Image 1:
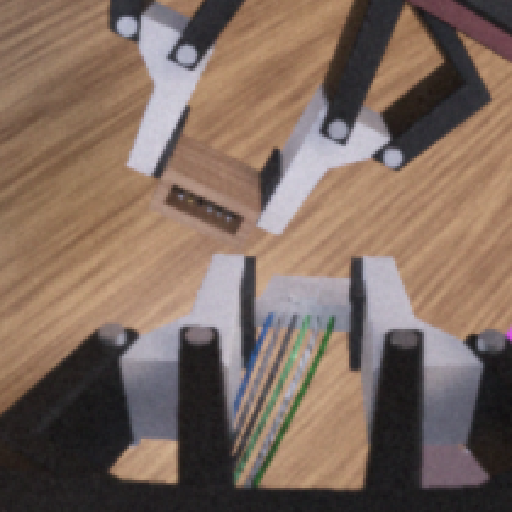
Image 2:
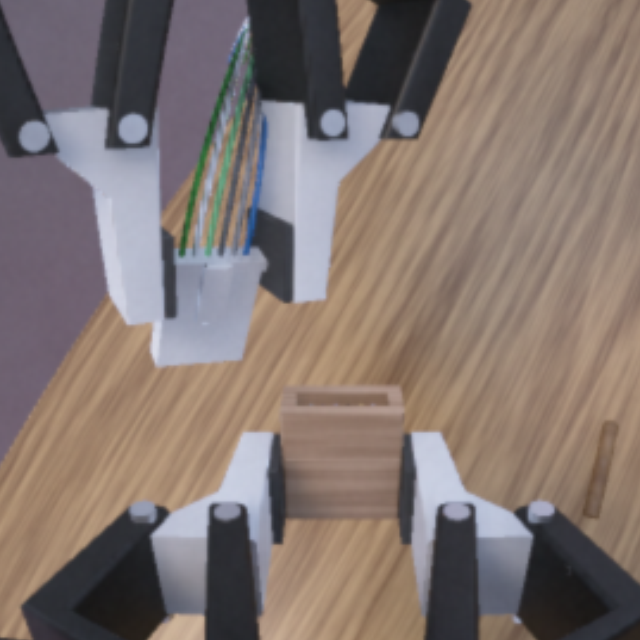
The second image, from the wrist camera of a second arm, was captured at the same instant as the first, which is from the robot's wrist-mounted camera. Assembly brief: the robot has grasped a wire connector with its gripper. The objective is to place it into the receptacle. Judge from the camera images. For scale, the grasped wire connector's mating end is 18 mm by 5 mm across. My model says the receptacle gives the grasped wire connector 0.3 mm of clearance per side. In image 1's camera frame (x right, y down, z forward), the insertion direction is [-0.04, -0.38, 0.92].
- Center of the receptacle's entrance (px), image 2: [342, 399]
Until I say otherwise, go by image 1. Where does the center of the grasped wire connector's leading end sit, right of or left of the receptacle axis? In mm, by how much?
Right, 25 mm
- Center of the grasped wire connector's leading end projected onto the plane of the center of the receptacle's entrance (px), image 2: [200, 392]
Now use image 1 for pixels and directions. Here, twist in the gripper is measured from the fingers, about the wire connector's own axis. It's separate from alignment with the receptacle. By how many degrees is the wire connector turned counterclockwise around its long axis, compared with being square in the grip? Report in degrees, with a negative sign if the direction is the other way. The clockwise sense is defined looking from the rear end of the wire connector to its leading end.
-0.8
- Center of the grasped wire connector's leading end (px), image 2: [196, 356]
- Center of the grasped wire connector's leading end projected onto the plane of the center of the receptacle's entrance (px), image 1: [308, 269]
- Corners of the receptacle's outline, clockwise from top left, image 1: [173, 183], [245, 217], [234, 236], [163, 203]
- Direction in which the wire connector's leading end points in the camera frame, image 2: [-0.25, 0.78, 0.58]
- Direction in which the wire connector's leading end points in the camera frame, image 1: [0.10, -0.12, 0.99]
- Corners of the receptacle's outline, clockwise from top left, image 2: [296, 392], [387, 392], [389, 406], [294, 406]
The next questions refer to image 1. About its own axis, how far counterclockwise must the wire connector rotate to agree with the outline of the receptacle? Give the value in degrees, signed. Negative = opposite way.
-27.0
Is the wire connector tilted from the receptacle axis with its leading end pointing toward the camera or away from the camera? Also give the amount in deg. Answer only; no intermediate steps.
Away, 15.4°
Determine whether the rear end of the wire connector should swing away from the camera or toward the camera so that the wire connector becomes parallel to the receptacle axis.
Away
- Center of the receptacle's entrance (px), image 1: [204, 210]
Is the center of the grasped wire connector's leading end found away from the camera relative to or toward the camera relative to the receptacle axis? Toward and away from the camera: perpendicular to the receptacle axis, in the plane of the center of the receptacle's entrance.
Away
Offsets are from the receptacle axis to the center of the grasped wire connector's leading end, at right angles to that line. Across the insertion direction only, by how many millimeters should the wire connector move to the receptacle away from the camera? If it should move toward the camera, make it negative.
-16 mm
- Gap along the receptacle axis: 8 mm
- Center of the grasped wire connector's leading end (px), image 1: [311, 286]
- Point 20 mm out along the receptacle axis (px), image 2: [342, 306]
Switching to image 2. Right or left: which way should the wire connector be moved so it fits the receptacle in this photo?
right
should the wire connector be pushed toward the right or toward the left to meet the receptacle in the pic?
toward the right
